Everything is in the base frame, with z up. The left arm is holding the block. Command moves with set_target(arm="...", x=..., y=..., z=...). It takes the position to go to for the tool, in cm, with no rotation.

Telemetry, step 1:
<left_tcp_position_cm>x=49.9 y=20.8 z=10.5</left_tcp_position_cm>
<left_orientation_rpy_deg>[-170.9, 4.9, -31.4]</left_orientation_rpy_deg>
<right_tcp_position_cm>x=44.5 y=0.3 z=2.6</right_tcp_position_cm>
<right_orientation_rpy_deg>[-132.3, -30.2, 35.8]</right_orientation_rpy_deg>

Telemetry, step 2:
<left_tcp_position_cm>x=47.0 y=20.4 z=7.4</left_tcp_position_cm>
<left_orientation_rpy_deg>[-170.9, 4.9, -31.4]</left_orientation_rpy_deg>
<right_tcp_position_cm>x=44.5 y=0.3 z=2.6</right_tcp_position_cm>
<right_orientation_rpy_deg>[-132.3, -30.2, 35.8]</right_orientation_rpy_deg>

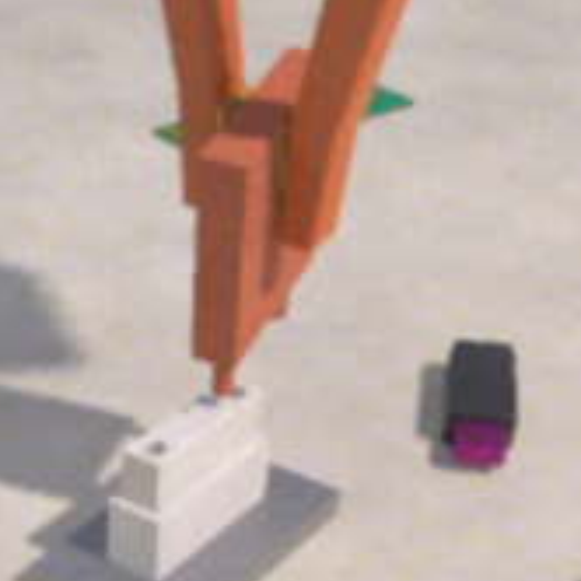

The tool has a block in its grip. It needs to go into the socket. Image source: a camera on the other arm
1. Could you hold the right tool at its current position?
set_target(arm="right", x=44.5, y=0.3, z=2.6)

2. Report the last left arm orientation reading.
[-170.9, 4.9, -31.4]

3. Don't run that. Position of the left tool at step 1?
x=49.9 y=20.8 z=10.5

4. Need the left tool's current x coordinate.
47.0
